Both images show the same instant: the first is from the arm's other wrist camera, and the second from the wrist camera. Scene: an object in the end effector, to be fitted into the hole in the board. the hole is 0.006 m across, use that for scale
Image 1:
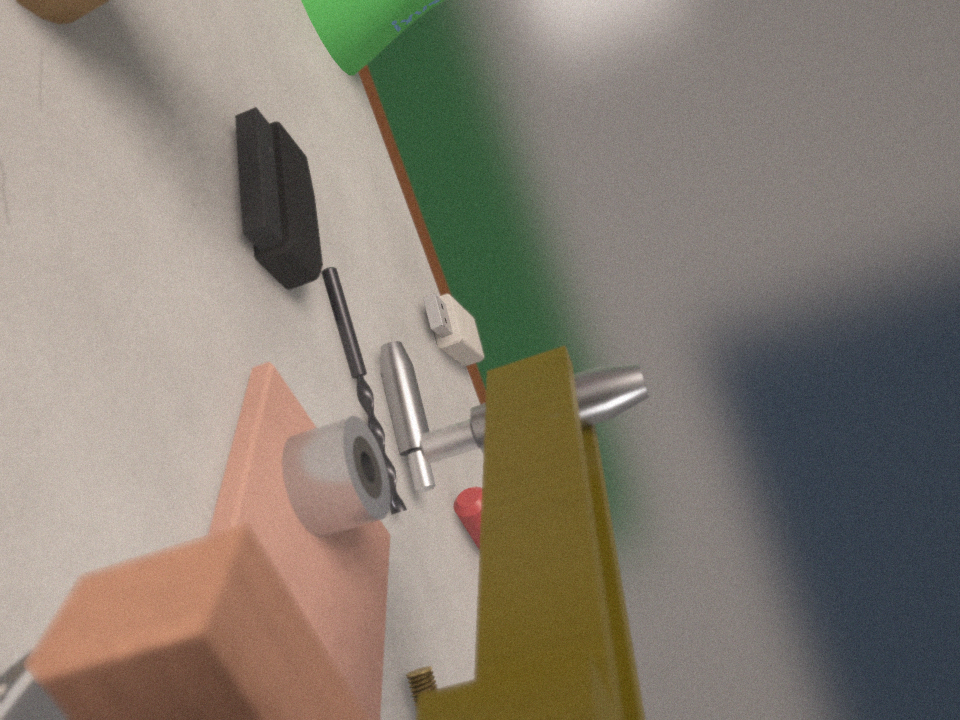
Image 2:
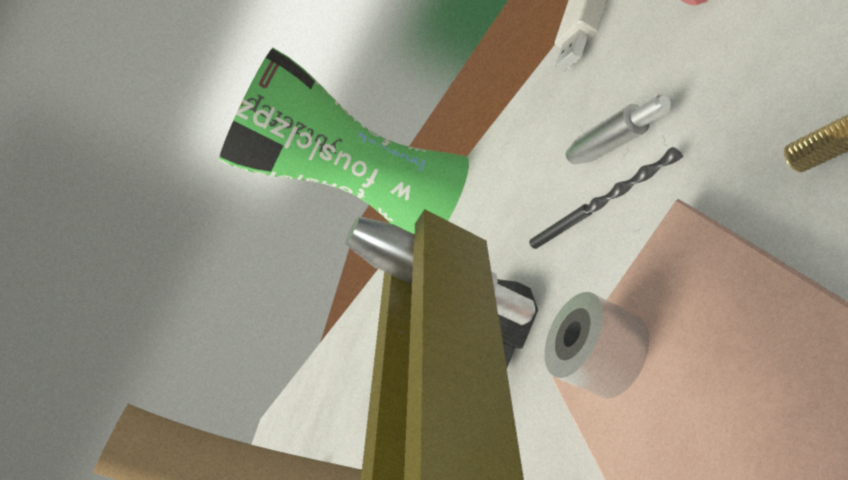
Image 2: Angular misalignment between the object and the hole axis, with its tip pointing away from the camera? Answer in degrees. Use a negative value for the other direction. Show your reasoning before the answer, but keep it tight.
Tip at (529, 313)
30 mm back along its center line: (403, 254)
If it were straight, that would be at (403, 254)
The difference has a component of 0.0 px further from the camera
At about 1.21 px/mm, that's 0.0 / 1.21 = 0.0 mm
Its tail end leans asin(0.0 / 30) = 0° that way
=> 0
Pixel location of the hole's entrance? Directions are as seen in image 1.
(367, 467)
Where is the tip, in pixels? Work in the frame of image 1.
(423, 449)
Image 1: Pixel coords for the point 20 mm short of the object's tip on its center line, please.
(527, 416)
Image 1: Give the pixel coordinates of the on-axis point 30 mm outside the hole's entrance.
(522, 418)
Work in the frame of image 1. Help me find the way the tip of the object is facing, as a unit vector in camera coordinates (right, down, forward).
[-0.93, 0.31, 0.20]
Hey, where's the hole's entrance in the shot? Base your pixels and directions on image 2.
(572, 333)
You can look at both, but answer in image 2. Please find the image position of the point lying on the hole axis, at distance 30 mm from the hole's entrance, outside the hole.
(451, 276)
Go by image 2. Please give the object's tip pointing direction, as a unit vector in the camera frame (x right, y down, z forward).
[0.87, 0.42, 0.26]
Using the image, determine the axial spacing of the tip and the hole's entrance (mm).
11.0
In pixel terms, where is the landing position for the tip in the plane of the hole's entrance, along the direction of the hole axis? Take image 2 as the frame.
(572, 334)
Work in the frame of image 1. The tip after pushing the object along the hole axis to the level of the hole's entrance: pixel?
(367, 467)
